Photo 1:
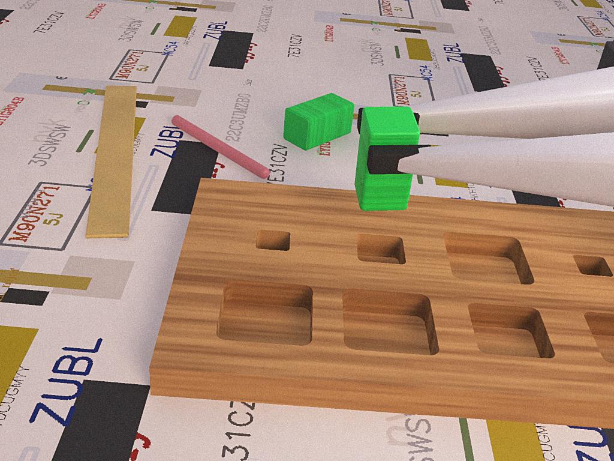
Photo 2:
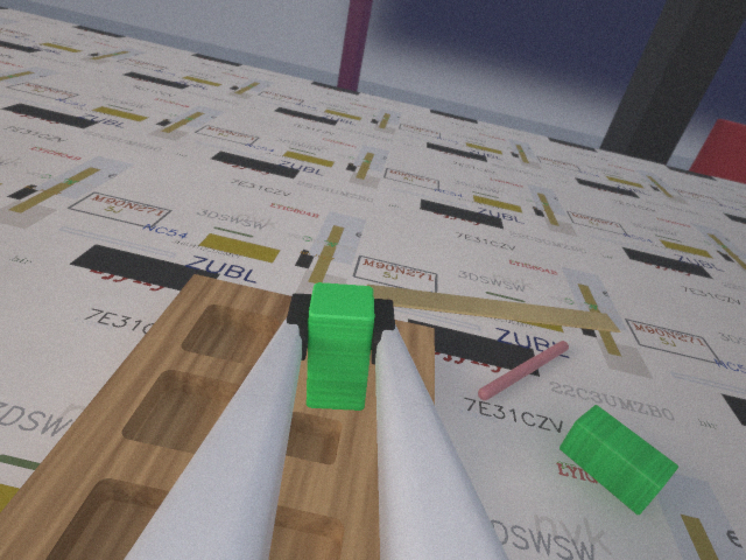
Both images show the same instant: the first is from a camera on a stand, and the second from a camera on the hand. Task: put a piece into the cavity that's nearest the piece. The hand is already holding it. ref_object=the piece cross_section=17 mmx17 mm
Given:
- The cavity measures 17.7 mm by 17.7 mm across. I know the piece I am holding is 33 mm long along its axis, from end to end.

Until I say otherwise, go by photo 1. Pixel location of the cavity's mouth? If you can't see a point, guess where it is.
[380, 248]

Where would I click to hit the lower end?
[380, 196]

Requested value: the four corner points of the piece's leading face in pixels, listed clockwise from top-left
[355, 183], [397, 182], [406, 210], [361, 211]

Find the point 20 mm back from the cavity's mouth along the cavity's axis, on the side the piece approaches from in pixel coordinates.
[388, 203]

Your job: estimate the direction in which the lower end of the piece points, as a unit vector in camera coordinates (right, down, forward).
[-0.04, 0.76, 0.65]

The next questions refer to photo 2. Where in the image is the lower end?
[336, 390]

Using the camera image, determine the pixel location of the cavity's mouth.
[312, 436]

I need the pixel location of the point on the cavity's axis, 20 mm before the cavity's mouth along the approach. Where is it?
[320, 392]

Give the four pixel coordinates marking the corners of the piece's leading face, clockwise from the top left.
[312, 371], [362, 374], [362, 410], [307, 407]

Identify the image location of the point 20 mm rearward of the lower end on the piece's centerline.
[340, 337]

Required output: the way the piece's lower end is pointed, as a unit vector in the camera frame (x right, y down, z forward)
[-0.09, 0.86, 0.50]

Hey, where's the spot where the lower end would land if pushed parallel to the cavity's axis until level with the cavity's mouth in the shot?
[327, 433]

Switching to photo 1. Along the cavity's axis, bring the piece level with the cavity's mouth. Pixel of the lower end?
[372, 241]

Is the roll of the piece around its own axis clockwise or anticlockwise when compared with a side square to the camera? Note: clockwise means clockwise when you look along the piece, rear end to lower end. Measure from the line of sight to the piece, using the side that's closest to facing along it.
Anticlockwise

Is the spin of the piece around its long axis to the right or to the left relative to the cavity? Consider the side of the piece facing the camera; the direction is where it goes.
Right

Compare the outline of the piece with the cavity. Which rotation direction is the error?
Counterclockwise

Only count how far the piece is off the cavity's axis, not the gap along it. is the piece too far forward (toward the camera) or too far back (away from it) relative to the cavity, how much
too far back, 3.9 mm

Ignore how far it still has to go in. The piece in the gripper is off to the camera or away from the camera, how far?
Away from the camera, 3.9 mm.

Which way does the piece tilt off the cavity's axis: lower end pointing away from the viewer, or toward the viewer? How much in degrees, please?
7° away

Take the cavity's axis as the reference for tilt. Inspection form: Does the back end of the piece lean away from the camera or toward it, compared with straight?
The back end leans 7° toward the camera.

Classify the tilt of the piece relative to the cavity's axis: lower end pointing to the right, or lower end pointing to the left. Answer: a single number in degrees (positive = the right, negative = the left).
1
